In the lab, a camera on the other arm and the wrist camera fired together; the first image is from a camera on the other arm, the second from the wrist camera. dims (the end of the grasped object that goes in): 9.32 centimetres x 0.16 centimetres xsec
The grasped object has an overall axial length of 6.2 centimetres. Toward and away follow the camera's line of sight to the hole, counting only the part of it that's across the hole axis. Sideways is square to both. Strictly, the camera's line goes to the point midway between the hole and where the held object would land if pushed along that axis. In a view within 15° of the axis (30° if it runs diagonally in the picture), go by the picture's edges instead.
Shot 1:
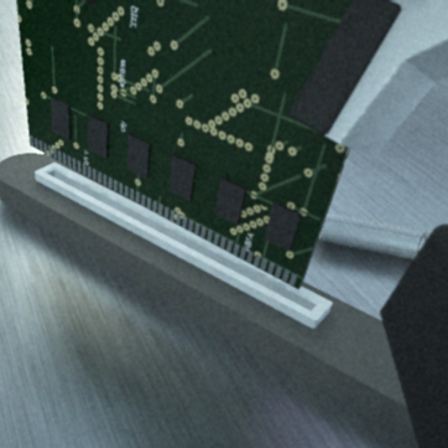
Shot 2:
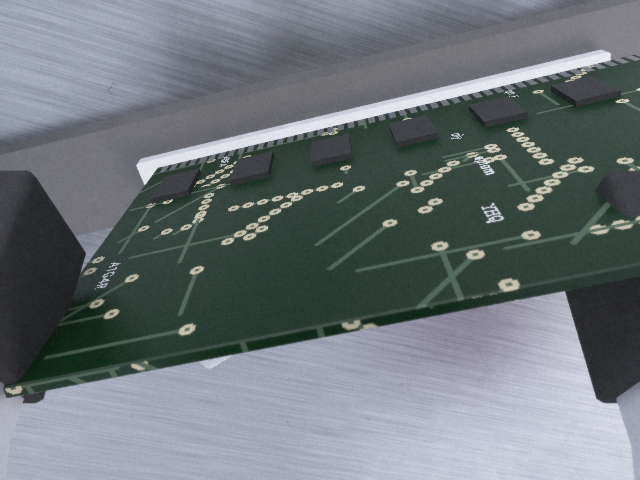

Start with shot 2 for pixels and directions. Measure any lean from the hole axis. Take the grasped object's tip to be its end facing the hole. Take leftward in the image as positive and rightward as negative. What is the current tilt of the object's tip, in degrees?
-2°

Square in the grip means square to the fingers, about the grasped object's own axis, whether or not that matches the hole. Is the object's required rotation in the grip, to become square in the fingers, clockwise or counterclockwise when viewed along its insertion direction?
Clockwise

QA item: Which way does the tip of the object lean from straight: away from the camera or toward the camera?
The tip leans 2° away from the camera.

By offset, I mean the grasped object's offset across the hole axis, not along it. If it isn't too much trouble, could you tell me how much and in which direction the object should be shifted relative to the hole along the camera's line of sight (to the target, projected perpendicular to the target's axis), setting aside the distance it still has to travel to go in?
4 mm away from the camera

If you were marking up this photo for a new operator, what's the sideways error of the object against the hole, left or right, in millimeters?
Right, 4 mm
